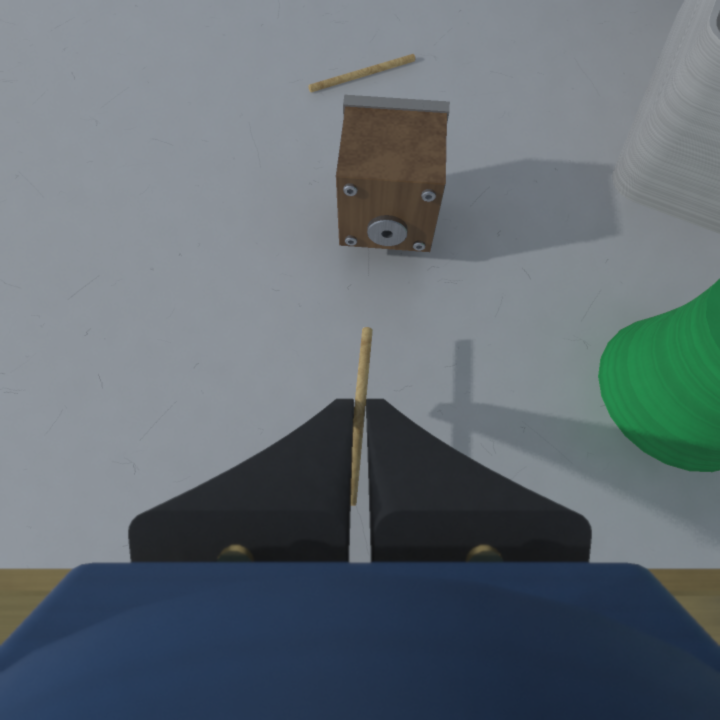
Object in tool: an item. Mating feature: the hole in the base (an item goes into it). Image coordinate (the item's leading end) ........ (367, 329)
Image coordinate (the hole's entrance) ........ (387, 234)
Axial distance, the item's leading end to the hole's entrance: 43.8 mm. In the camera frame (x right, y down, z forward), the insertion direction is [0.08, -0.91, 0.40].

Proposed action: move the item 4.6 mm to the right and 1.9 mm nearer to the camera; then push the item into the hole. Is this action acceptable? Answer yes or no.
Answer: Yes. It's already straight, so go ahead.

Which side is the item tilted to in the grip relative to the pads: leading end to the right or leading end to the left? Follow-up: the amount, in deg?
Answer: 5 degrees right
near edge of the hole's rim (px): (387, 230)
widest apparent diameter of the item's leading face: 11 px
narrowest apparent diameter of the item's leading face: 5 px
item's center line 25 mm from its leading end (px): (361, 390)
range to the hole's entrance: 21.4 cm
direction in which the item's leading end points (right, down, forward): [0.09, -0.91, 0.40]
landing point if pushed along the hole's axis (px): (375, 236)
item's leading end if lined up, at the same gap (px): (379, 327)
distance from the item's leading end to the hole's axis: 5.0 mm
